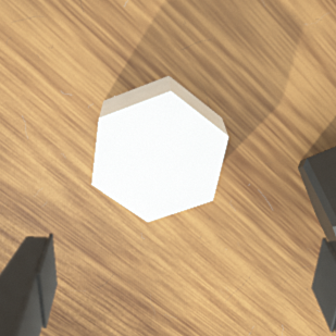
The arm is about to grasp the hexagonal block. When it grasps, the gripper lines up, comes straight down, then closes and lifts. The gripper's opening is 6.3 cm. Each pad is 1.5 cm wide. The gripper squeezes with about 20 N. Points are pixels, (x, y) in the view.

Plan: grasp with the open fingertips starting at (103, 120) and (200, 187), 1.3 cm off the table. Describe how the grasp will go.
A finger hits the hexagonal block on the way in.
